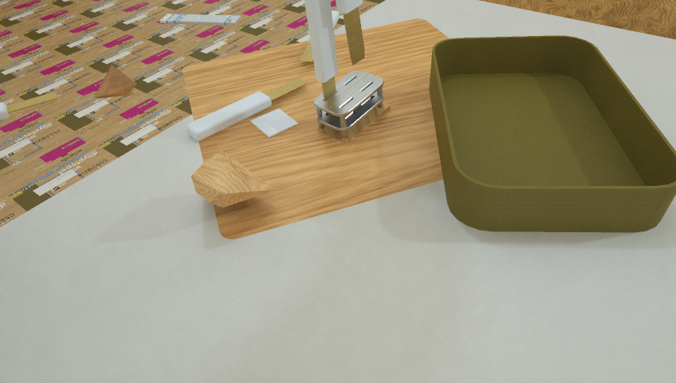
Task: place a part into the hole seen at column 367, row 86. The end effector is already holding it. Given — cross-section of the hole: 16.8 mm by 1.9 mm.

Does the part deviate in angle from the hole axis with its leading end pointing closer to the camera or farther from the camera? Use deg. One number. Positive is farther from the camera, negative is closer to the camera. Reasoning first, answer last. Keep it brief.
If it were straight, the part would be seen about 60° from end-on
It's seen about 58° from end-on
Its back end leans 60 - 58 = 2° closer to the camera, so its leading end points farther from the camera
Final answer: 2

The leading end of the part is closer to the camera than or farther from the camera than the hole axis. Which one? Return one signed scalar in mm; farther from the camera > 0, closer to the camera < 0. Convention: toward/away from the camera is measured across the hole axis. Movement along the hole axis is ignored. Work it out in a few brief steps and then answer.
Leading end at (358, 61), hole at (367, 86)
Gap along the axis ≈ 29.1 mm
Pushed straight in, it lands at (360, 90)
Its miss has a component of 3.5 px closer to the camera
Scale that way ≈ 0.61 px/mm
Offset = 3.5 / 0.61 = 5.7 mm
Final answer: -5.7

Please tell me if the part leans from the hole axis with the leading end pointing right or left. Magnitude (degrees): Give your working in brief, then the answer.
Leading end at (358, 61)
50 mm back along its center line: (350, 6)
If it were straight, that would be at (354, 5)
The difference has a component of 4.3 px left
At about 1.27 px/mm, that's 4.3 / 1.27 = 3.4 mm
Its back end leans asin(3.4 / 50) = 4° that way, so its leading end points right
Final answer: 4 degrees right

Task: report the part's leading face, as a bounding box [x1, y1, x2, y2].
[352, 57, 364, 65]

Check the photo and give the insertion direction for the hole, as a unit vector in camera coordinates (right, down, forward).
[0.10, 0.70, 0.71]

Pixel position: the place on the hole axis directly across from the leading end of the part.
(365, 57)
